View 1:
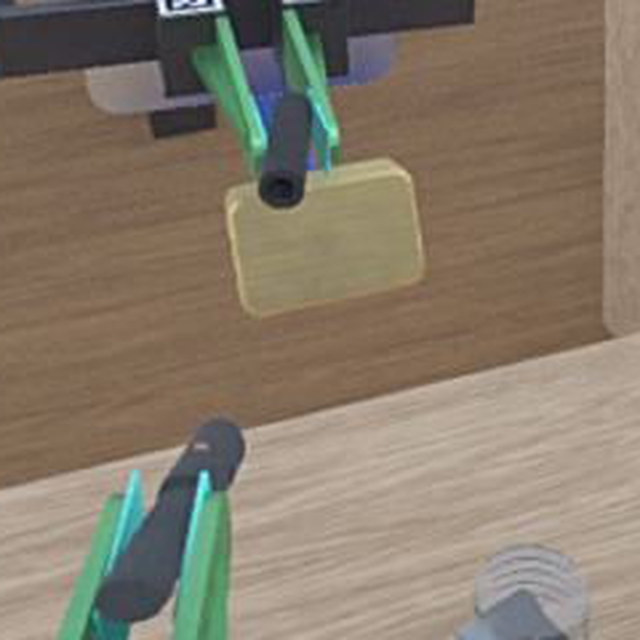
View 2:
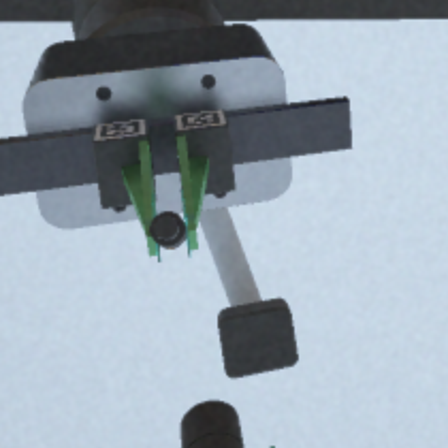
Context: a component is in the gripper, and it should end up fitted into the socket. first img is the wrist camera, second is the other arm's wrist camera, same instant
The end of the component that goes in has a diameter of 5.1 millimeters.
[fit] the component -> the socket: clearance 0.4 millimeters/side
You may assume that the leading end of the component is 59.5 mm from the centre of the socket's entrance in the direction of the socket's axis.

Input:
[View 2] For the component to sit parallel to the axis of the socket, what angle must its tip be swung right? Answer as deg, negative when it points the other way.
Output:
1.0
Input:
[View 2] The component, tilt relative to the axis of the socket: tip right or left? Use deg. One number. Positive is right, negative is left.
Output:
-1.0
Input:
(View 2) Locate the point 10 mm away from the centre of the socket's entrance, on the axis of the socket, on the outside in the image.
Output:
(204, 384)
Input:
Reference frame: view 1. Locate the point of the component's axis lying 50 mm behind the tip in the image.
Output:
(156, 554)
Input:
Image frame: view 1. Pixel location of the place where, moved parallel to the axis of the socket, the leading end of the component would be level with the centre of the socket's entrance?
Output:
(263, 208)
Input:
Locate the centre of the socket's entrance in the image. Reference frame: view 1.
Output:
(281, 189)
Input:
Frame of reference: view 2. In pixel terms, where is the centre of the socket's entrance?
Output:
(209, 424)
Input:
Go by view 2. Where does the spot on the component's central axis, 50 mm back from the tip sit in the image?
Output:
(172, 237)
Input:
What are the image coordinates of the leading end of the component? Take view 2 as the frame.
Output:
(166, 227)
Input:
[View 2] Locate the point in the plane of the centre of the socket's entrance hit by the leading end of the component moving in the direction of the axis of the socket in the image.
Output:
(182, 407)
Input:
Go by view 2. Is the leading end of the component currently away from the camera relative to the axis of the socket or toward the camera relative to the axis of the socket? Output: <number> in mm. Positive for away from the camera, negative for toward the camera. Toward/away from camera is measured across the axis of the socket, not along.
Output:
-4
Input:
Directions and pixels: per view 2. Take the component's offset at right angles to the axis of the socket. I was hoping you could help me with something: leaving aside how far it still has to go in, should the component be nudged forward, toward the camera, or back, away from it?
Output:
back
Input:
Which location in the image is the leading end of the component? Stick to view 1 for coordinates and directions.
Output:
(225, 436)
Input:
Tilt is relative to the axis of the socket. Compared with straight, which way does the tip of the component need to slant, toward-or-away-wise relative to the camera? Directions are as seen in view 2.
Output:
Away from the camera
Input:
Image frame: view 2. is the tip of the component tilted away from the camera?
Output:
no
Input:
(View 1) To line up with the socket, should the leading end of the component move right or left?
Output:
Right
